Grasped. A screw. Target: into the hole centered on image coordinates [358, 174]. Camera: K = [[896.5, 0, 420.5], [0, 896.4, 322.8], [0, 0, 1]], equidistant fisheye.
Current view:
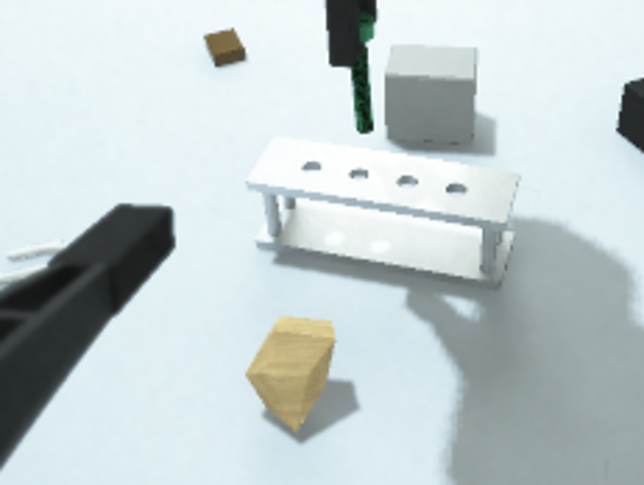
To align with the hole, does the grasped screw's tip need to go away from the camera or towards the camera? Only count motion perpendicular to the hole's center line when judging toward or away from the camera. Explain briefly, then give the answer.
Bottom at [365, 129], hole at [358, 174]
Gap along the axis ≈ 12.4 mm
Pushed straight in, it lands at [366, 159]
Its miss has a component of 14.6 px away from the camera
Scale that way ≈ 1.8 px/mm
Offset = 14.6 / 1.8 = 8.1 mm
Answer: towards
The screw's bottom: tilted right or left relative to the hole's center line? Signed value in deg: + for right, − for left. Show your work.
Bottom at [365, 129]
20 mm back along its center line: [360, 80]
If it were straight, that would be at [362, 77]
The difference has a component of 2.3 px left
At about 3.18 px/mm, that's 2.3 / 3.18 = 0.7 mm
Its back end leans asin(0.7 / 20) = 2° that way, so its bottom points right
Answer: 2
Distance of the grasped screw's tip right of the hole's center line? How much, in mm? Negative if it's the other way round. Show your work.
Bottom at [365, 129], hole at [358, 174]
Gap along the axis ≈ 12.4 mm
Pushed straight in, it lands at [366, 159]
Its miss has a component of 8.4 px right
Scale that way ≈ 2.99 px/mm
Offset = 8.4 / 2.99 = 2.8 mm
Answer: 2.8
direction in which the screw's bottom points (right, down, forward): [0.03, 0.62, 0.78]
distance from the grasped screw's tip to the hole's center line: 8.6 mm
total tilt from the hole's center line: 5 degrees
